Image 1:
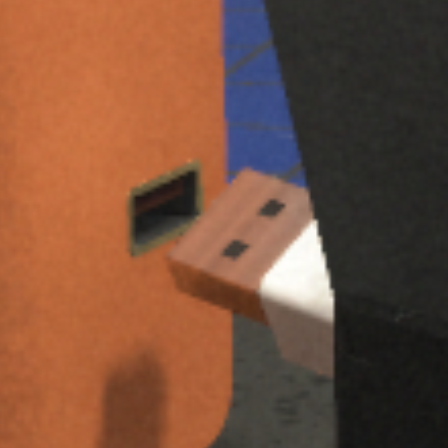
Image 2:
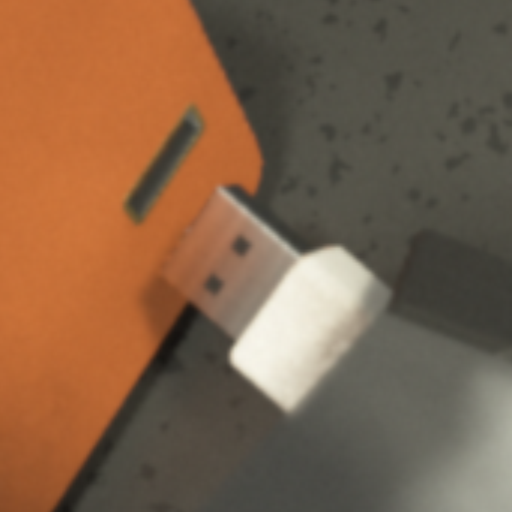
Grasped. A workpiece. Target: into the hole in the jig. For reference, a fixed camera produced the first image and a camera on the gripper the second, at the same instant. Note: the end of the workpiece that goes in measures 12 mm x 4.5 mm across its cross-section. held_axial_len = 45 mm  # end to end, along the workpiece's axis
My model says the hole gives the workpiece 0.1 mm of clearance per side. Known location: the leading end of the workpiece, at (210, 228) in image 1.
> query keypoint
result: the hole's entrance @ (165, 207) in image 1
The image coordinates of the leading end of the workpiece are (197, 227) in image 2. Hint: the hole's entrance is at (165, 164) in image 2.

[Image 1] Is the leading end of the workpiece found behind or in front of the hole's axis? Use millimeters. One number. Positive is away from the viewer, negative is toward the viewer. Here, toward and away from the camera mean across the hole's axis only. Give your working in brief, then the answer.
Image 1: tip at (210, 228), hole at (165, 207)
Image 2: tip at (197, 227), hole at (165, 164)
Let g be the gap along the axis, d the offset away from image 1's camera, and s the offset downward in image 1
s ≈ 1.4 mm
In image 1 it looks 4.0 mm out along the axis: 0.88 g + 0.48 d = 4.0
In image 2 it looks 4.4 mm across the axis (down is positive): -0.86 d + 0.52 s = 4.4
Solving: g = 6.9 mm, d = -4.3 mm
=> -4.3
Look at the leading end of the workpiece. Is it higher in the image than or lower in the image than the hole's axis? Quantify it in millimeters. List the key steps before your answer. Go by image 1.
Tip at (210, 228), hole at (165, 207)
Gap along the axis ≈ 6.9 mm
Pushed straight in, it lands at (141, 220)
Its miss has a component of 15.4 px toward the bottom of the picture
Scale that way ≈ 11.16 px/mm
Offset = 15.4 / 11.16 = 1.4 mm
=> 1.4 mm lower
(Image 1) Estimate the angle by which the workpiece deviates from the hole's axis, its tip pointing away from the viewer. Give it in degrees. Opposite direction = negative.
9
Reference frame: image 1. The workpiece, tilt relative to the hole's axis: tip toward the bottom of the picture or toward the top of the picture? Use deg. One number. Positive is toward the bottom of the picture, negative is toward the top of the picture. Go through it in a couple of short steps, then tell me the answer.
Tip at (210, 228)
10 mm back along its center line: (299, 261)
If it were straight, that would be at (313, 239)
The difference has a component of 23.7 px toward the bottom of the picture
At about 11.63 px/mm, that's 23.7 / 11.63 = 2.0 mm
Its rear end leans asin(2.0 / 10) = 12° that way, so its tip points toward the top of the picture
=> -12
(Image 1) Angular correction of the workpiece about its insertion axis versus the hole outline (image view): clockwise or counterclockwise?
clockwise
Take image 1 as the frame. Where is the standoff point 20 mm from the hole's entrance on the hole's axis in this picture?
(368, 228)
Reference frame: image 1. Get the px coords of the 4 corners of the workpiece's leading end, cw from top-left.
(244, 165), (257, 200), (176, 291), (161, 256)
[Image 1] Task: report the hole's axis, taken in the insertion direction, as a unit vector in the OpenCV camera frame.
[-0.82, -0.08, 0.57]
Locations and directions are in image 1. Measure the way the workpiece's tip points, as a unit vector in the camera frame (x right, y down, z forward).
[-0.68, -0.26, 0.68]
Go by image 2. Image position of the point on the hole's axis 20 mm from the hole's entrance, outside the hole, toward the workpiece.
(325, 244)
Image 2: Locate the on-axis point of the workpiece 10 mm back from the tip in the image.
(268, 288)
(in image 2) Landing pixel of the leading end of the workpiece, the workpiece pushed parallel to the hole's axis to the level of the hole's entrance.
(142, 199)
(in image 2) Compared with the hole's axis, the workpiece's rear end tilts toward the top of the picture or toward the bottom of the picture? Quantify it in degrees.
14 deg down
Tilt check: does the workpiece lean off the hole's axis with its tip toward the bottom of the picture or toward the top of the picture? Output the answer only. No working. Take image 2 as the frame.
Up
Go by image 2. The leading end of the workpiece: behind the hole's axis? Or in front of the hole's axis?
In front
